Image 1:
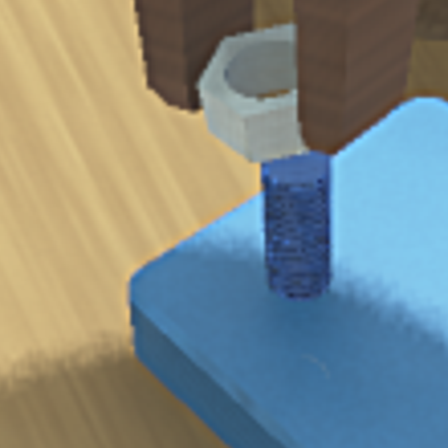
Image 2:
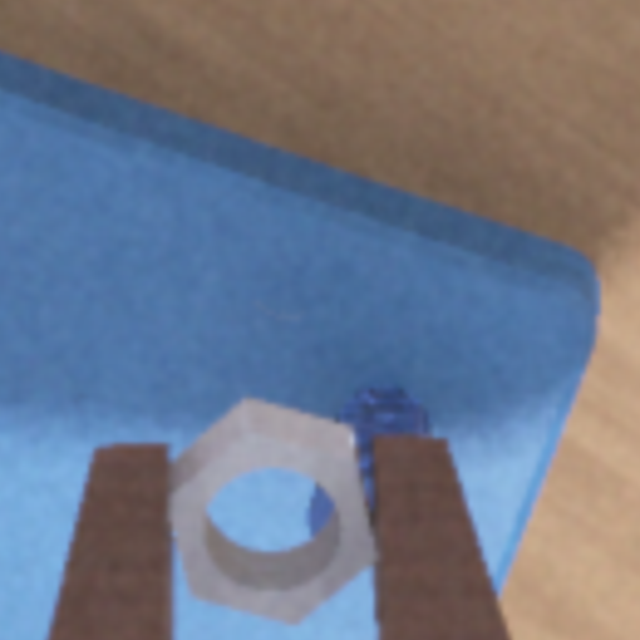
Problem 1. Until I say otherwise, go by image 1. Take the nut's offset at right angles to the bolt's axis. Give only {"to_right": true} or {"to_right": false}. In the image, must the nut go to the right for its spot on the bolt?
{"to_right": true}
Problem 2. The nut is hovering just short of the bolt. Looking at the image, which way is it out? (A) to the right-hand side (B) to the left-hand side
B
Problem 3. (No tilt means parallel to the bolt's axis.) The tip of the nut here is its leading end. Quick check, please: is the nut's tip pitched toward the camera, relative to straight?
Yes
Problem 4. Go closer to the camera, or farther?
Farther.
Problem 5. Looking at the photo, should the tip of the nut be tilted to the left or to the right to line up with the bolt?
To the left.
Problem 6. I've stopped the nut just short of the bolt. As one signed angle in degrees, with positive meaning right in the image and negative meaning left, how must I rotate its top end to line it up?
7°
